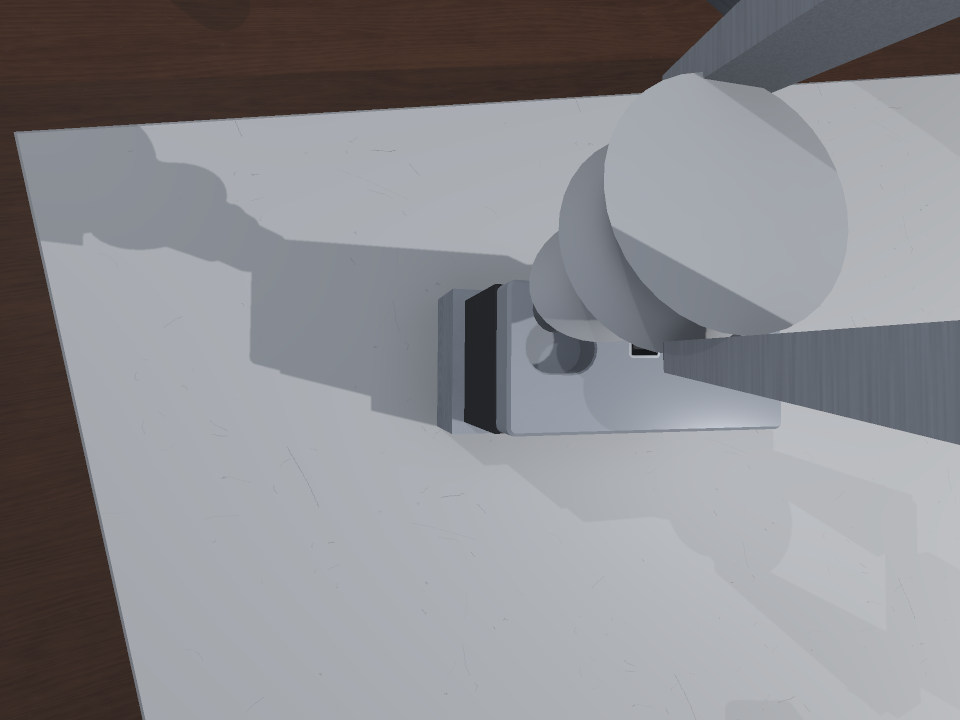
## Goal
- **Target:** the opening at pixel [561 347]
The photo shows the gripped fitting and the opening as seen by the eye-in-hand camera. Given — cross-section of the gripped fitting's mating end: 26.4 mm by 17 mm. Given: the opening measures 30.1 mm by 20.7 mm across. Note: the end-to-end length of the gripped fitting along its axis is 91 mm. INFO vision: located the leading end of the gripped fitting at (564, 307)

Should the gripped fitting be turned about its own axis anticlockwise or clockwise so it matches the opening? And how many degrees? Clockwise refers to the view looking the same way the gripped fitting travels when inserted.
clockwise, 19.6 degrees
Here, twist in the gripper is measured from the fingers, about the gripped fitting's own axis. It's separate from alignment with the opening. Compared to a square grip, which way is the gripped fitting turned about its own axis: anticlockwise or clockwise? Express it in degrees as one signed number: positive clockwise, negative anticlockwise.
-19.7
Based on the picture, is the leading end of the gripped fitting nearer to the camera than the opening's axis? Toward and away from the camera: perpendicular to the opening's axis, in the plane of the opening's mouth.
yes
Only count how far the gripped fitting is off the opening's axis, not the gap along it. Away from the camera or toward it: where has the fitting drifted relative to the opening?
Toward it
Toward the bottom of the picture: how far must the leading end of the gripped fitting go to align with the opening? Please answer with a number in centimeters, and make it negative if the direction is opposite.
1.5
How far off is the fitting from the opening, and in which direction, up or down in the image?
15 mm up
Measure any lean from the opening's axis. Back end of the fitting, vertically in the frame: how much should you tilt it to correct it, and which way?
7.4°, down
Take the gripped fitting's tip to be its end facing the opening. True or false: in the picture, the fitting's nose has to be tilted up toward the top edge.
True
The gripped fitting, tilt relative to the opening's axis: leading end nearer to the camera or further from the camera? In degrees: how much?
further, 1.1 degrees
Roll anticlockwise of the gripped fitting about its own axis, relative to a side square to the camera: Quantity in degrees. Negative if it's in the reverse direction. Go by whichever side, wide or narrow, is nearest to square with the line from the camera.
-12.6
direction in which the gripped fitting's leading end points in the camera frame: [-0.23, 0.15, 0.96]
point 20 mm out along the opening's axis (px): (584, 345)
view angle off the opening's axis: 24.7 degrees
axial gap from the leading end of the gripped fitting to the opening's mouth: 1.2 cm
